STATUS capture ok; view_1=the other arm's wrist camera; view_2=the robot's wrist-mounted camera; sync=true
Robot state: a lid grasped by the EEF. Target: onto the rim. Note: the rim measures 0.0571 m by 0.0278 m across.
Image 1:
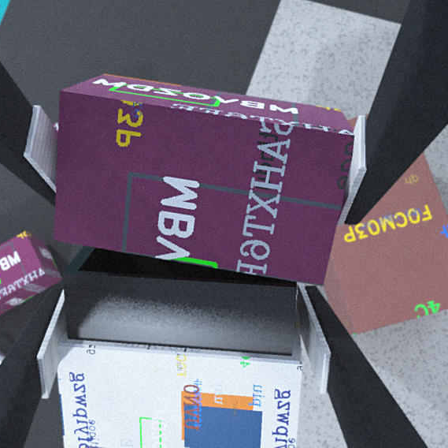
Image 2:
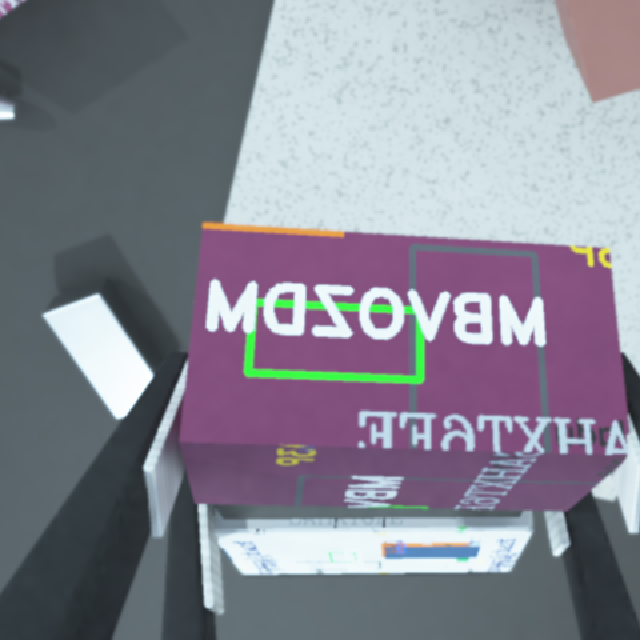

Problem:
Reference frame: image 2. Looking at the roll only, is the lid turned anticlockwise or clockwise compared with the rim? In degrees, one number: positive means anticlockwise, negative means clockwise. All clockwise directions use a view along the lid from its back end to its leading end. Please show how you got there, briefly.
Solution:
Across its leading end, its midline runs from [204, 406] to [559, 418]
Matched to the rim, that would run from [204, 406] to [559, 418]
So it's rolled about 0°
So: 0

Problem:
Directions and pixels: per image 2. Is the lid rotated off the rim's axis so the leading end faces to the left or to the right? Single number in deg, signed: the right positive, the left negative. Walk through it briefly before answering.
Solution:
Leading end at [386, 412]
30 mm back along its center line: [408, 348]
If it were straight, that would be at [384, 348]
The difference has a component of 24.0 px to the right
At about 6.69 px/mm, that's 24.0 / 6.69 = 3.6 mm
Its back end leans asin(3.6 / 30) = 7° that way, so its leading end points to the left
So: -7

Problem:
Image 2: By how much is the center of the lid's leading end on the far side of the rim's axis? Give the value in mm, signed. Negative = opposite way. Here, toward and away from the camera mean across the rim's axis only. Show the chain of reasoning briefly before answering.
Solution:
Image 2: leading end at [386, 412], rim at [371, 418]
Image 1: leading end at [195, 236], rim at [185, 256]
Let g be the gap along the axis, d the offset away from image 2's camera, and s the offset to the right in image 2
s ≈ 2.7 mm
In image 2 it looks 0.8 mm out along the axis: 0.31 g + 0.95 d - 0.02 s = 0.8
In image 1 it looks 5.1 mm out along the axis: 0.91 g + 0.4 d - 0.03 s = 5.1
Solving: g = 6.2 mm, d = -1.1 mm
So: -1.1

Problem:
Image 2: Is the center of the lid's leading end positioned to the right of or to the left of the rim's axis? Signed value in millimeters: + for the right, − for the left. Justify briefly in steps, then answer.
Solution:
Leading end at [386, 412], rim at [371, 418]
Gap along the axis ≈ 6.2 mm
Pushed straight on, it lands at [387, 423]
Its miss has a component of 15.0 px to the right
Scale that way ≈ 5.5 px/mm
Offset = 15.0 / 5.5 = 2.7 mm
So: +2.7

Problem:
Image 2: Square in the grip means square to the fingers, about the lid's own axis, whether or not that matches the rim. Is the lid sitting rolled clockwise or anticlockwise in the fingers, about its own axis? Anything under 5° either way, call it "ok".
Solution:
ok
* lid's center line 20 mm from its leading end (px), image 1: [205, 161]
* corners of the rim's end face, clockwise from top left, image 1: [95, 231], [294, 242], [297, 287], [62, 272]
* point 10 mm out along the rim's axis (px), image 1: [185, 220]
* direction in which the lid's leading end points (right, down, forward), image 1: [-0.13, 0.93, 0.36]
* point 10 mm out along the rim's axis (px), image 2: [370, 400]
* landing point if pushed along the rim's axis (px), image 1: [195, 258]
